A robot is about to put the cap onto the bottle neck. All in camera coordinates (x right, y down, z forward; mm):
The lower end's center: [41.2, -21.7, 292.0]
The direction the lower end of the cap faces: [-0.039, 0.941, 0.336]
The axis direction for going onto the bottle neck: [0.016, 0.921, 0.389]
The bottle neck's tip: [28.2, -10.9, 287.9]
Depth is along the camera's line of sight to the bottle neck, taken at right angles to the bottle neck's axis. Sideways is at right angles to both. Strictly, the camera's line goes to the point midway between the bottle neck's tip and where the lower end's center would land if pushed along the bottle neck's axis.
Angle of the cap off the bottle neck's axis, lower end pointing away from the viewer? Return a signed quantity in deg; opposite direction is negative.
-3.6
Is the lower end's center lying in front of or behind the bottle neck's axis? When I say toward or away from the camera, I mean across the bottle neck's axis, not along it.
behind
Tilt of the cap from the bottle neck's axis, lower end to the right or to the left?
left
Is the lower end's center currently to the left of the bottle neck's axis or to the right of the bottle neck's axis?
right
